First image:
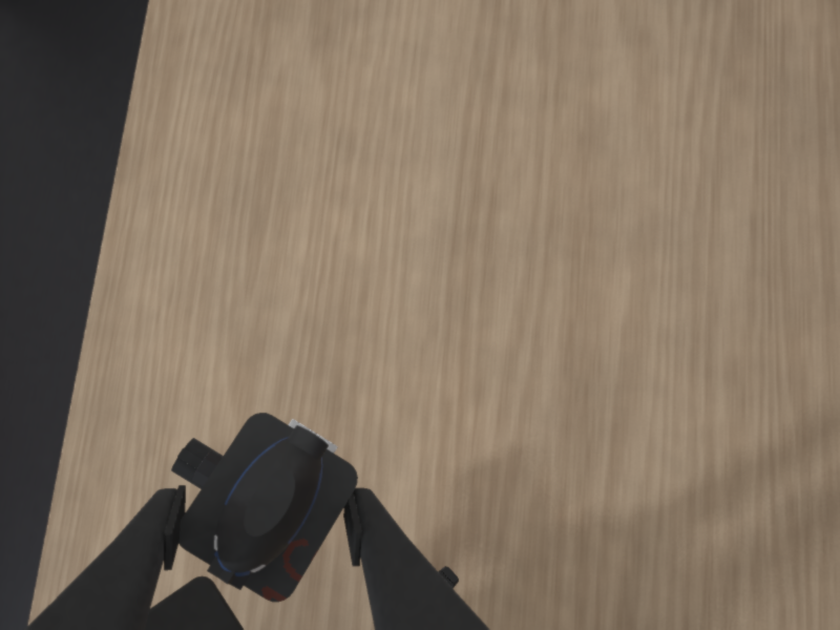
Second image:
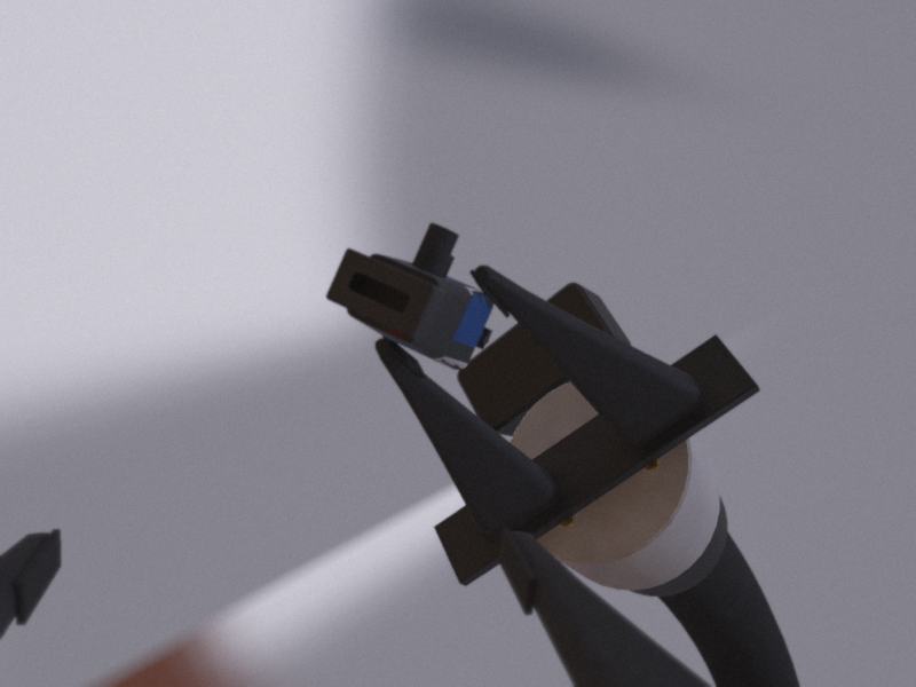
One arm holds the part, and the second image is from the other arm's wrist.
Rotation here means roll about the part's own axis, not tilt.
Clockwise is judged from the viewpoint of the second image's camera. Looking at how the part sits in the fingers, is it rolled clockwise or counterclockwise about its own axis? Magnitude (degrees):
counterclockwise, 31°
